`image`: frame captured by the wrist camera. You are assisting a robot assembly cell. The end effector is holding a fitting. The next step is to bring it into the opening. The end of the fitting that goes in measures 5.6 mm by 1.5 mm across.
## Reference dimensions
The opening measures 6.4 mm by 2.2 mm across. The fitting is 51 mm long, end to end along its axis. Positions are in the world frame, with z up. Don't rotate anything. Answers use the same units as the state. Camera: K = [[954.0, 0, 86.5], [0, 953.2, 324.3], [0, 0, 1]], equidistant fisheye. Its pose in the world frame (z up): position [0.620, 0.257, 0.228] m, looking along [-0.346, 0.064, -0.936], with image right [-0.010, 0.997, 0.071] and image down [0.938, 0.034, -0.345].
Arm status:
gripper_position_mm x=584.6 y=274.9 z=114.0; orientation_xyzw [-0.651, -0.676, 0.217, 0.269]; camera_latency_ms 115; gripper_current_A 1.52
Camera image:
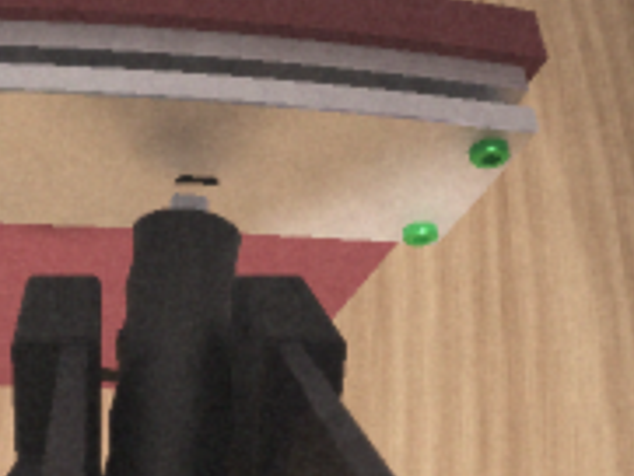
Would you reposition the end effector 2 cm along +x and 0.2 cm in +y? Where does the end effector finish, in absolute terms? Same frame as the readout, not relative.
x=604.6 y=276.9 z=114.0
